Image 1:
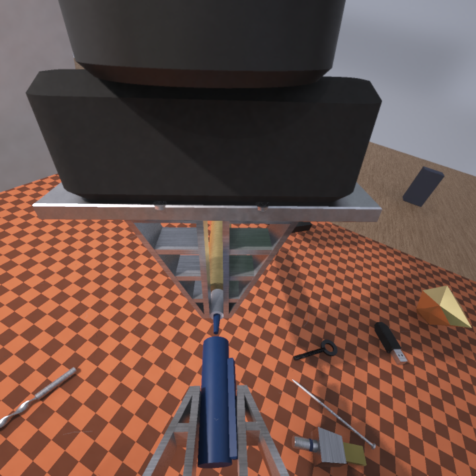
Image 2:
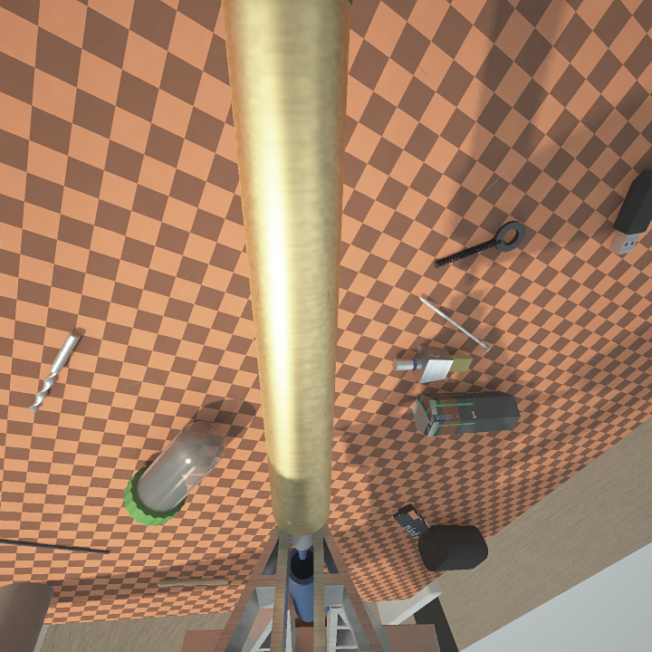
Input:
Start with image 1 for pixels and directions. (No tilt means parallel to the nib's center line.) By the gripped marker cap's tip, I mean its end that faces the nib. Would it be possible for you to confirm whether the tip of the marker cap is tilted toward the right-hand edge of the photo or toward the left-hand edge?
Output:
It is tilted toward the left-hand edge.

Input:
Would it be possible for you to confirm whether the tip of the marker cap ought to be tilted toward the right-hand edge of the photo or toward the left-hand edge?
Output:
It ought to be tilted toward the right-hand edge.

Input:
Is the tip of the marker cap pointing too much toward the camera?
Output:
Yes

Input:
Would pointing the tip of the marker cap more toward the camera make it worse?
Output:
Yes

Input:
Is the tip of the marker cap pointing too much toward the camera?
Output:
Yes
